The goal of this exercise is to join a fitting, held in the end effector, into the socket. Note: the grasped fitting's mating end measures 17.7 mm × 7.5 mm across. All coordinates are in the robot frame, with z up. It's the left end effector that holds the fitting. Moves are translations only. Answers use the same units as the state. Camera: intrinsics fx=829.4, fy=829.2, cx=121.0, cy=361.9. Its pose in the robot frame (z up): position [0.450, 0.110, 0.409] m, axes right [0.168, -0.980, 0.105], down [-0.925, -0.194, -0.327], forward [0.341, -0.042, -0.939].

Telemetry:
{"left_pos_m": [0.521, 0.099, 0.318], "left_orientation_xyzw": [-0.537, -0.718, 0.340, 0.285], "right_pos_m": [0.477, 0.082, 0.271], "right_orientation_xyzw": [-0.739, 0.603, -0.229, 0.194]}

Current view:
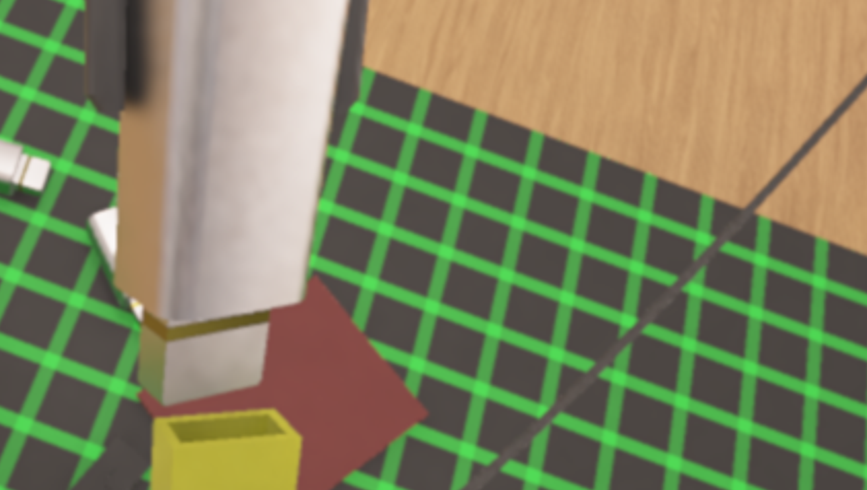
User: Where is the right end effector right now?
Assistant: [0.477, 0.082, 0.271]
